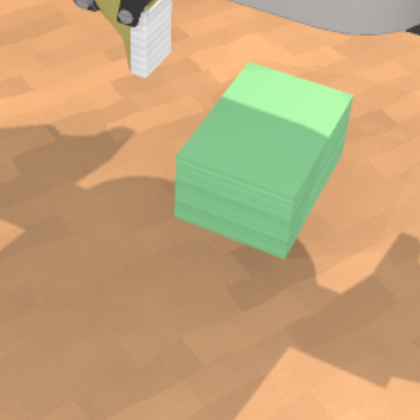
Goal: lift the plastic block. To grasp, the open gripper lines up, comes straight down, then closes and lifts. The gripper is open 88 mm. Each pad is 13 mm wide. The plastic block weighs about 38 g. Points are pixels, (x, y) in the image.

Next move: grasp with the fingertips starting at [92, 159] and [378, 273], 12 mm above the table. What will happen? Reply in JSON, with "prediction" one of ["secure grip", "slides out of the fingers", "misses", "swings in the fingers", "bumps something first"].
{"prediction": "secure grip"}
